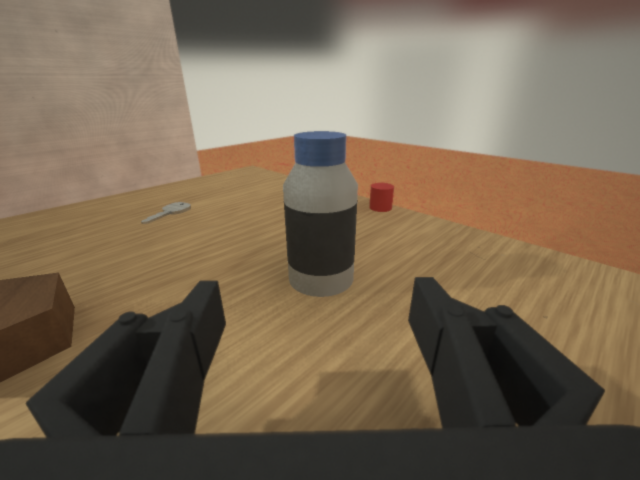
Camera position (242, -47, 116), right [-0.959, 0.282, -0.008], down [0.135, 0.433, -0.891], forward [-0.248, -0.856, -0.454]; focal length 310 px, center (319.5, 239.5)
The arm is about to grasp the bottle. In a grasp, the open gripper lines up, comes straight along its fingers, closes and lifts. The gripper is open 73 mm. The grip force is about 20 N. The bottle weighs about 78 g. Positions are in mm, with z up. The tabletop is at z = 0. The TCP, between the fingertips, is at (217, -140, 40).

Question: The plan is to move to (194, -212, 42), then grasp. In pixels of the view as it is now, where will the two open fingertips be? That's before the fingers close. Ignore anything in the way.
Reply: (259, 220) and (380, 218)

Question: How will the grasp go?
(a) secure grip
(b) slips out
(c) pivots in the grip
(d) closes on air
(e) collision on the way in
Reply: a

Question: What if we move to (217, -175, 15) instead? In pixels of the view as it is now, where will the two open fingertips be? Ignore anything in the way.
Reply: (228, 300) and (369, 297)

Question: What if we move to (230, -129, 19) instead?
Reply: (195, 371) and (389, 367)

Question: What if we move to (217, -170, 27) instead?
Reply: (225, 287) and (375, 284)
